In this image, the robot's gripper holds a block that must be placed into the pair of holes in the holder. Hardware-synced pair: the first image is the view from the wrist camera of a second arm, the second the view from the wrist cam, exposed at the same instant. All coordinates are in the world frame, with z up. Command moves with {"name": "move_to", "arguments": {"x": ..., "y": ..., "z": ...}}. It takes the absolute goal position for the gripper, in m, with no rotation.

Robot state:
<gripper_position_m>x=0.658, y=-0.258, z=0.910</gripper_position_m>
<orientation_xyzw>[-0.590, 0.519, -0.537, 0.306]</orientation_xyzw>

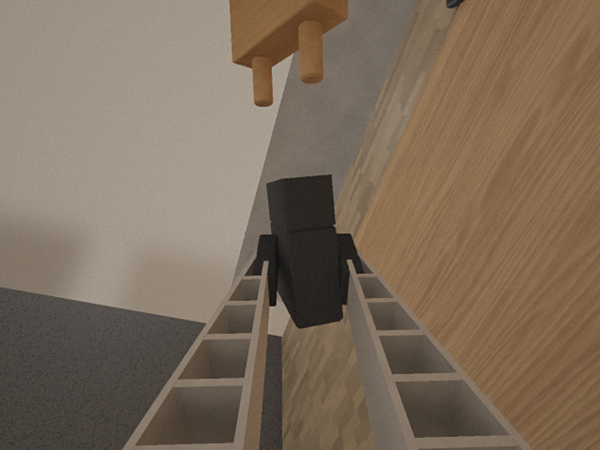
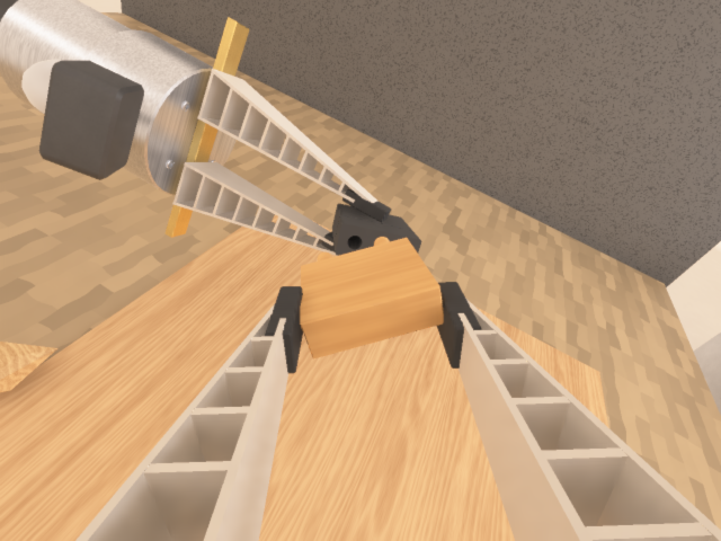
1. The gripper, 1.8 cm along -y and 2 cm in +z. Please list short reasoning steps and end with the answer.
Now at x=0.658, y=-0.258, z=0.910
Move by x=0.000, y=-0.018, z=0.020
x: 0.658 + 0.000 = 0.658
y: -0.258 - 0.018 = -0.276
z: 0.910 + 0.020 = 0.930
Answer: {"name": "move_to", "arguments": {"x": 0.658, "y": -0.276, "z": 0.930}}
